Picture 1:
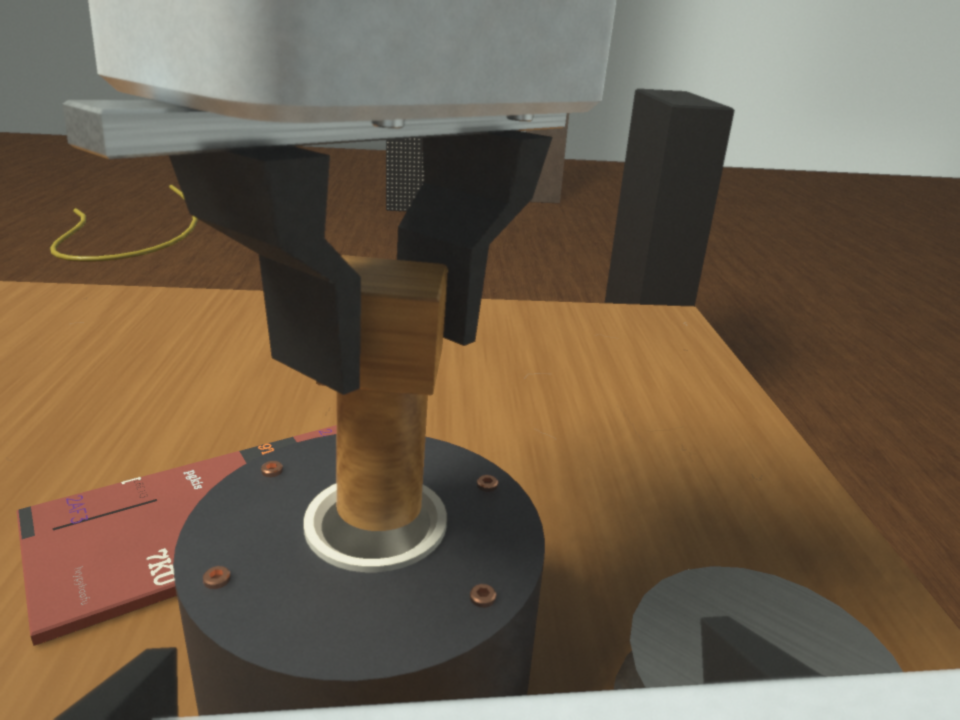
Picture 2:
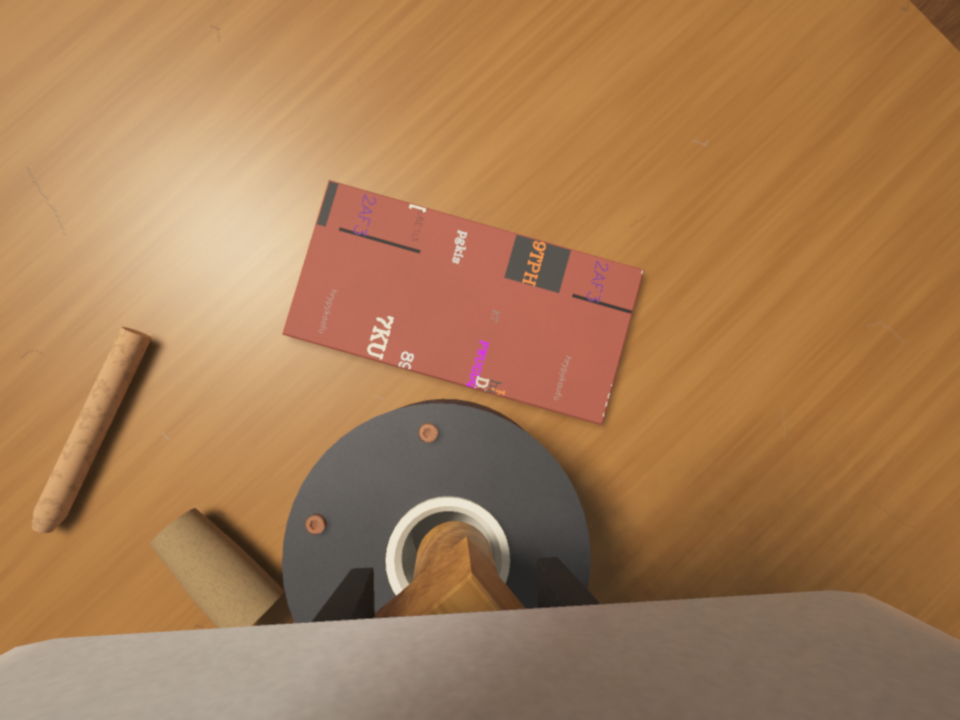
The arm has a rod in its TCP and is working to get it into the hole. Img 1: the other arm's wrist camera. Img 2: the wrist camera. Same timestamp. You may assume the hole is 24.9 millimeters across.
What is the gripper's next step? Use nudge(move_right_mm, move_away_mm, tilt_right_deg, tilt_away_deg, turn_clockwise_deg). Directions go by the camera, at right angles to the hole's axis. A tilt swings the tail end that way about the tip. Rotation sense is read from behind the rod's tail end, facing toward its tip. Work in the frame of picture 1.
nudge(-0.7, -1.8, -2, -2, 0)
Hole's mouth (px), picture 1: (376, 516)
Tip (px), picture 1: (379, 504)
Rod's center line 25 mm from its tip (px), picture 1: (382, 409)
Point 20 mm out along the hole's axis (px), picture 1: (375, 443)
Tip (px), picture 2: (454, 559)
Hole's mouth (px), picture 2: (448, 560)
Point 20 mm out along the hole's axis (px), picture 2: (444, 590)
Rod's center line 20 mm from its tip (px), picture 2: (456, 589)
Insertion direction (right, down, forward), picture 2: [-0.02, 0.04, 1.00]
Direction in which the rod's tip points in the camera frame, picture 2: [-0.06, 0.04, 1.00]
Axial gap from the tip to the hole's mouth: 2 mm
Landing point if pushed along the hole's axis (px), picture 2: (454, 556)
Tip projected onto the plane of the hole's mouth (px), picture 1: (379, 511)
